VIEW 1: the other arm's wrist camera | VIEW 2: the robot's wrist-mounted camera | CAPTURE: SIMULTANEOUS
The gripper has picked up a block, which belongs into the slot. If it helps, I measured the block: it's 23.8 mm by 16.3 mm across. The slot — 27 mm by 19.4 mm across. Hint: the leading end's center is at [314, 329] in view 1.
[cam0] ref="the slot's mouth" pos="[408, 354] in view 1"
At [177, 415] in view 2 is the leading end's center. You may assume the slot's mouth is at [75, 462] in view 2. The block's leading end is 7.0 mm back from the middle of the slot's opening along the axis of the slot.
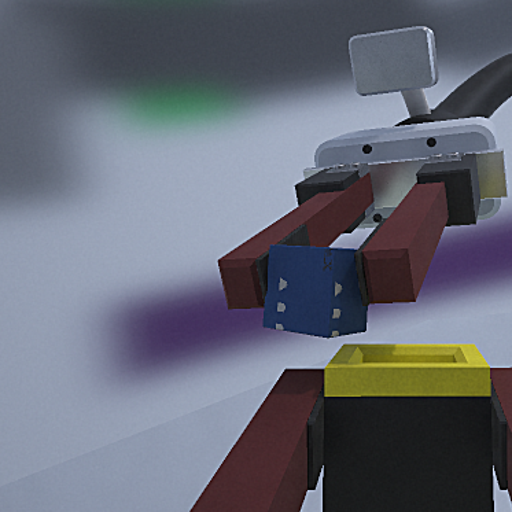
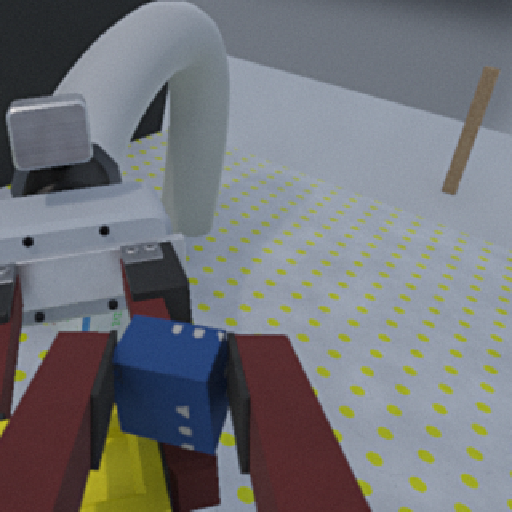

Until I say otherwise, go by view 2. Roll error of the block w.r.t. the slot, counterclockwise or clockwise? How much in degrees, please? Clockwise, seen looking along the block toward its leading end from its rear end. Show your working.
Across its leading end, its midline runs from [133, 405] to [224, 426]
Matched to the slot, that would run from [130, 427] to [223, 404]
So it's rolled about 31° clockwise
Final answer: 31° clockwise

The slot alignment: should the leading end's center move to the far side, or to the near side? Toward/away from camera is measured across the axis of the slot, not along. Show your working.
View 2: leading end at [177, 415], slot at [75, 462]
View 1: leading end at [314, 329], slot at [408, 354]
Let g be the gap along the axis, d the offset away from view 2's camera, and s the offset to the right in view 2
s ≈ 26.0 mm
In view 2 it looks 3.6 mm out along the axis: 0.63 g + 0.77 d - 0.1 s = 3.6
In view 1 it looks 6.7 mm out along the axis: 0.98 g - 0.18 d + 0.01 s = 6.7
Solving: g = 7.0 mm, d = 2.3 mm
Final answer: near side

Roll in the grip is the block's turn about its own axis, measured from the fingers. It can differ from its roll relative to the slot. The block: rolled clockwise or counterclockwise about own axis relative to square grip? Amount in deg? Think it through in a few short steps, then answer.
Across its leading end, its midline runs from [133, 405] to [224, 426]
Square in the fingers, that would run from [130, 418] to [225, 413]
So it's rolled about 19° clockwise
Final answer: 19° clockwise

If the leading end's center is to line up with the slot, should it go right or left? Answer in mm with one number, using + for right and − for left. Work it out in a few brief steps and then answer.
Leading end at [177, 415], slot at [75, 462]
Gap along the axis ≈ 7.0 mm
Pushed straight in, it lands at [178, 436]
Its miss has a component of 105.5 px right
Scale that way ≈ 4.05 px/mm
Offset = 105.5 / 4.05 = 26.0 mm
Final answer: -26.0

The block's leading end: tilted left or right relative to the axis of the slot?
right
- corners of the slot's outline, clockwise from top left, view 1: [363, 347], [453, 347], [459, 361], [355, 361]
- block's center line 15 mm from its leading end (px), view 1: [318, 275]
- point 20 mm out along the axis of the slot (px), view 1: [407, 281]
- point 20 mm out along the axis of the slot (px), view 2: [65, 401]
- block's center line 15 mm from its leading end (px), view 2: [171, 370]
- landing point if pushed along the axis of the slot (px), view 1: [314, 355]
